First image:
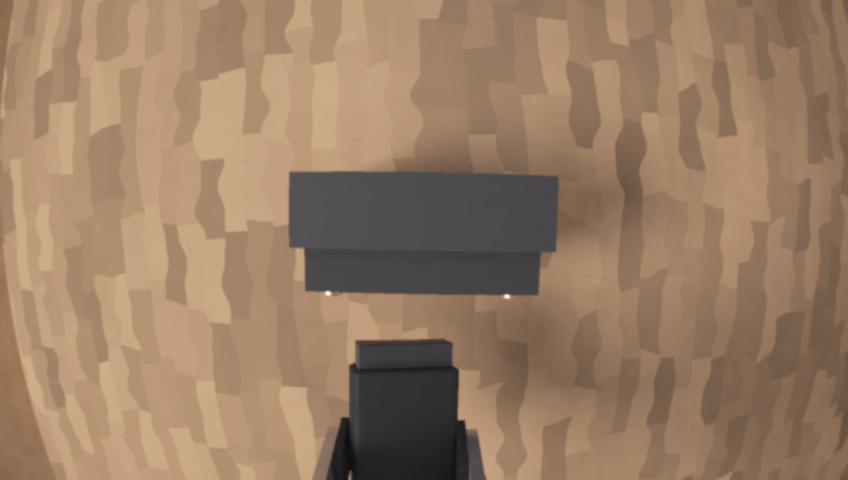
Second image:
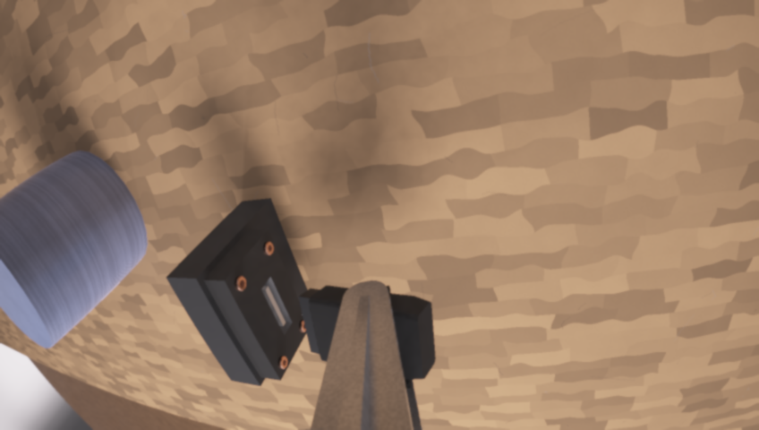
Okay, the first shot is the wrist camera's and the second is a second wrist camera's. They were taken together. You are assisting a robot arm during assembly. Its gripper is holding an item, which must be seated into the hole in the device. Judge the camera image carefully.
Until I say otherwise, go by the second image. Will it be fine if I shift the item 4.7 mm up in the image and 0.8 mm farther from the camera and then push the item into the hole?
Not yet. Swing the item's rear end 6 degrees up in the image and 7 degrees farther from the camera, pivoting on its leading end. Roll it 15 degrees counterclockwise, as seen from its rear end. Then make that move, and guide it straight in.
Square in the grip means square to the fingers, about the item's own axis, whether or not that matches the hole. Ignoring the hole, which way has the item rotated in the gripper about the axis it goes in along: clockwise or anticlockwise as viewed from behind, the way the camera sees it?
clockwise
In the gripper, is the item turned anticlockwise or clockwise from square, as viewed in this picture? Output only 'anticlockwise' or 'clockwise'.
clockwise
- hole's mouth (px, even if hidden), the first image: [415, 279]
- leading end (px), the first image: [403, 341]
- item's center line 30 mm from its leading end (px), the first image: [402, 448]
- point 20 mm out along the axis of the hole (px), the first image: [414, 351]
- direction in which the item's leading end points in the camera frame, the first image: [0.01, -1.00, 0.07]
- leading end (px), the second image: [309, 320]
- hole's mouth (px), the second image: [277, 306]
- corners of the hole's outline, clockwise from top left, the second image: [270, 276], [292, 322], [284, 335], [261, 289]
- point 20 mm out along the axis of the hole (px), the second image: [320, 308]
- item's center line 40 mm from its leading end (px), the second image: [405, 337]
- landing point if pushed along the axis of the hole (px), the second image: [275, 318]
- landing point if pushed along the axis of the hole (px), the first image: [403, 281]
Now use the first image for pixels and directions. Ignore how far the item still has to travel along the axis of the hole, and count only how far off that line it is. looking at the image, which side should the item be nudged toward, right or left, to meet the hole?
right
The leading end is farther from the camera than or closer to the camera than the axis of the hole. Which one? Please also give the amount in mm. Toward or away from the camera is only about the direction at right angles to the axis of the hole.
closer, 3.8 mm
